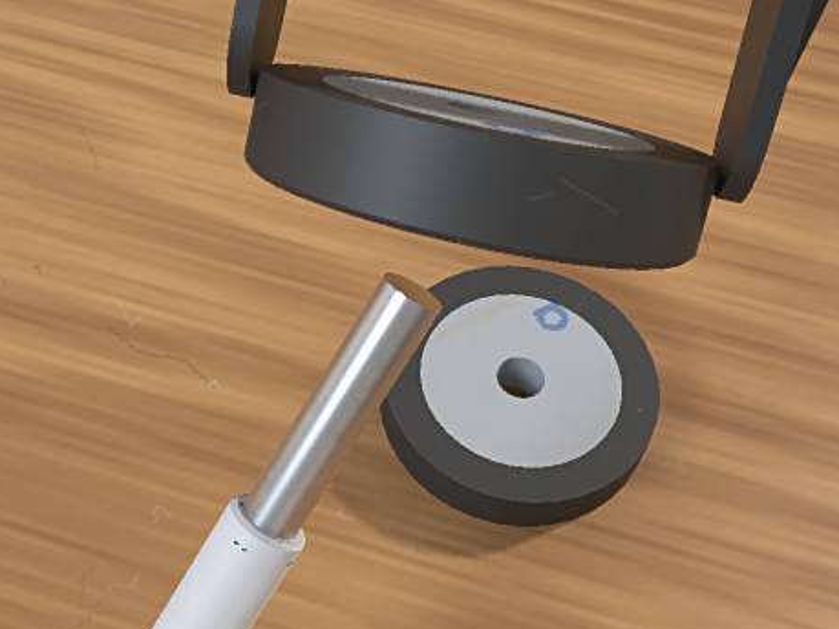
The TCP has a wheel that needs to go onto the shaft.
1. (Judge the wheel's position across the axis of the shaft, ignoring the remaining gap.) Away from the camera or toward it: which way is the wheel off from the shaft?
away
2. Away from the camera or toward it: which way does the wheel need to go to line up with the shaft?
toward
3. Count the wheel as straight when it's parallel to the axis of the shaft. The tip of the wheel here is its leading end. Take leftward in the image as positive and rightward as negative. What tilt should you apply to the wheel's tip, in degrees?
19°
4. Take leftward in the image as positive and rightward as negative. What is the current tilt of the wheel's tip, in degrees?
-19°
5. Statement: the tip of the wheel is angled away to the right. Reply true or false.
true
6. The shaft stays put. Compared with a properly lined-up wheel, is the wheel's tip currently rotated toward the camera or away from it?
The tip is rotated 2° toward the camera.
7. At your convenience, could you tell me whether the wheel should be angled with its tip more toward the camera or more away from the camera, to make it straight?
Away
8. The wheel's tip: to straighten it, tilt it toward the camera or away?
Away, by 2°.
